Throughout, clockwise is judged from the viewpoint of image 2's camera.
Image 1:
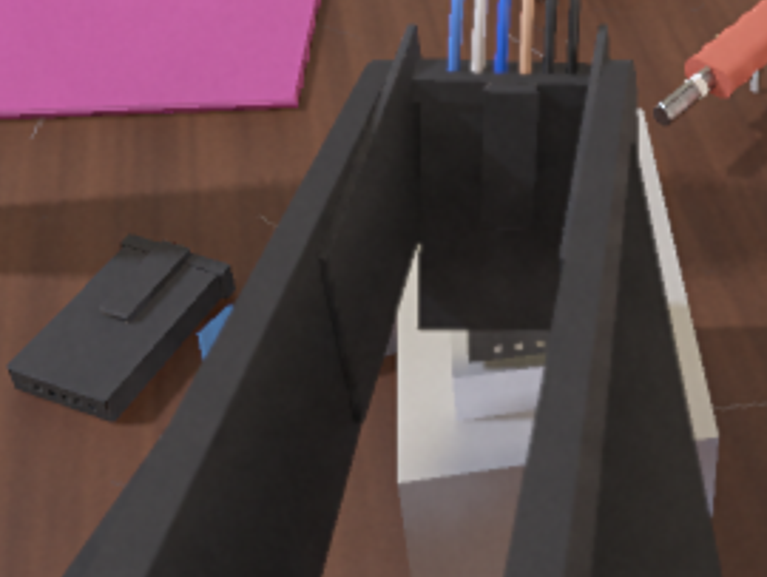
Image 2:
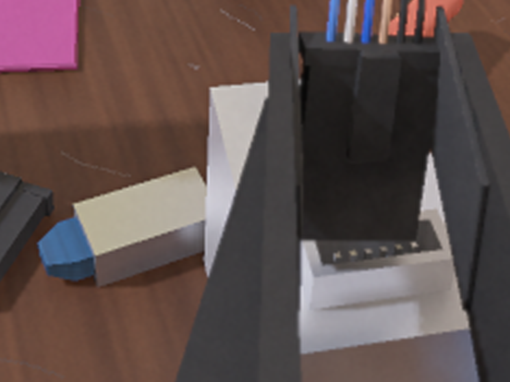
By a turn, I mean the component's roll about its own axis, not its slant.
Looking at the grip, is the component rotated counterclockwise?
yes
